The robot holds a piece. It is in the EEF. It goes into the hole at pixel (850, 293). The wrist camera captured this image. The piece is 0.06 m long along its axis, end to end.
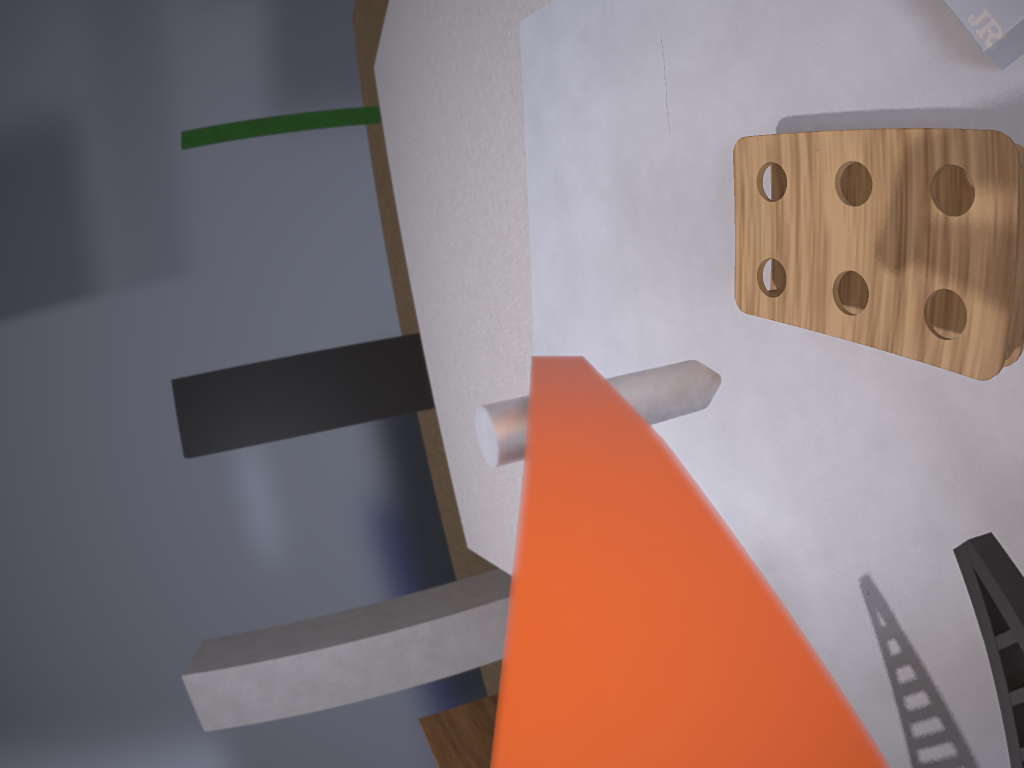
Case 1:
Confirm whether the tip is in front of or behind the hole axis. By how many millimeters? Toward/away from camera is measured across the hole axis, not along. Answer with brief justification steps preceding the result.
Tip at [717, 379], hole at [850, 293]
Gap along the axis ≈ 71.7 mm
Pushed straight in, it lands at [864, 339]
Its miss has a component of 4.7 px toward the viewer
Scale that way ≈ 2.41 px/mm
Offset = 4.7 / 2.41 = 2.0 mm
So: In front, 2.0 mm
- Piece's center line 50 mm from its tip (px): [533, 425]
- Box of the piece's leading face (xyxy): [712, 373, 721, 385]
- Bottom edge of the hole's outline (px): [855, 315]
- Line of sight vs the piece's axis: 47°
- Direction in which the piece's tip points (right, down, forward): [0.91, -0.19, 0.36]
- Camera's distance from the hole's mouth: 19.1 cm
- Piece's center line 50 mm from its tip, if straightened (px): [532, 425]
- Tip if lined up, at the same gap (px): [698, 316]
